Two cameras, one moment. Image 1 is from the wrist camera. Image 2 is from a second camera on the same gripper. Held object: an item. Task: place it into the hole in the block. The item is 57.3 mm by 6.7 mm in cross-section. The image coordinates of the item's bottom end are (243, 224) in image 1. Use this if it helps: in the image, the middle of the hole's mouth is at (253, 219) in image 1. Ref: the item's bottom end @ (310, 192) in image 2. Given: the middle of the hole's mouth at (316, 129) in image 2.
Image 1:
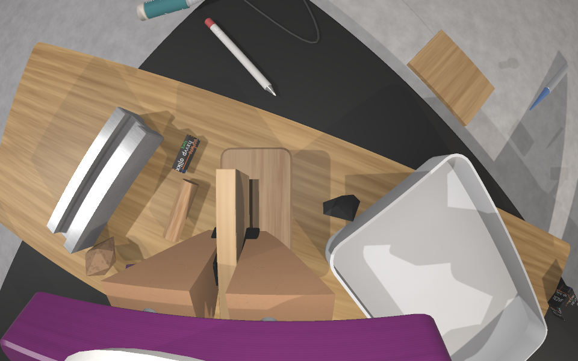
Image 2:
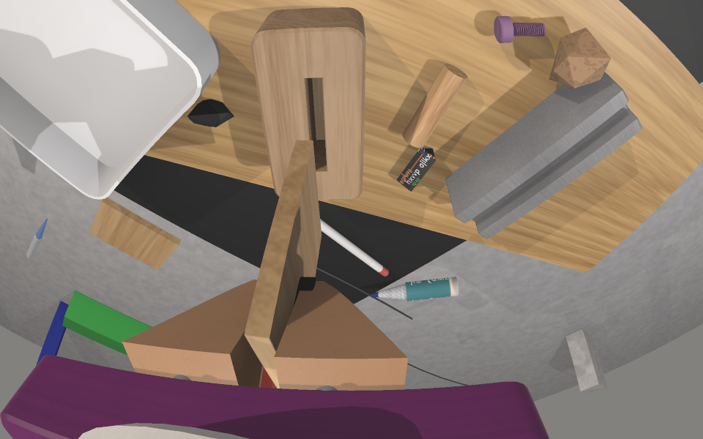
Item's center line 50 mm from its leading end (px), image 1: (235, 239)
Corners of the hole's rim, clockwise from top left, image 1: (247, 179), (258, 179), (259, 258), (248, 258)
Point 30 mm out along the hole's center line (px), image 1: (247, 225)
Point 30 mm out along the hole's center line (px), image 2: (312, 164)
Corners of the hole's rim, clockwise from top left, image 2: (304, 78), (322, 78), (326, 172), (312, 172)
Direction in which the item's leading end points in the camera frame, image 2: [0.07, -0.75, 0.66]
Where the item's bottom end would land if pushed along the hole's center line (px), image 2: (317, 133)
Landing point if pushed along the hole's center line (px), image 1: (252, 215)
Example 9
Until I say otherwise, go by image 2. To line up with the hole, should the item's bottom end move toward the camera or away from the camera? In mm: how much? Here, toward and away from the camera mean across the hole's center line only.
Toward, 2.8 mm
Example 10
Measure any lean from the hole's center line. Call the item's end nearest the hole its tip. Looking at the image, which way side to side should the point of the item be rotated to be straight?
Left
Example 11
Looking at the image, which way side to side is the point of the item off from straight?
Right
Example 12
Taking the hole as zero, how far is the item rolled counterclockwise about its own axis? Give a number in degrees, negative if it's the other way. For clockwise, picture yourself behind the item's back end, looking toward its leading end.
0
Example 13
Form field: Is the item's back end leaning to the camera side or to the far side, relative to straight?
The back end leans 2° to the far side.
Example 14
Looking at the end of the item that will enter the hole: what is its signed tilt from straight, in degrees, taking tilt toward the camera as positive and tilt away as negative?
2°
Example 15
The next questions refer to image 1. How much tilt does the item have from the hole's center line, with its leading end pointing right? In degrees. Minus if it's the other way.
-4
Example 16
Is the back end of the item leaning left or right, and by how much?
Right, 4°
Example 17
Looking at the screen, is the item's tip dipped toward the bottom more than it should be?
Yes
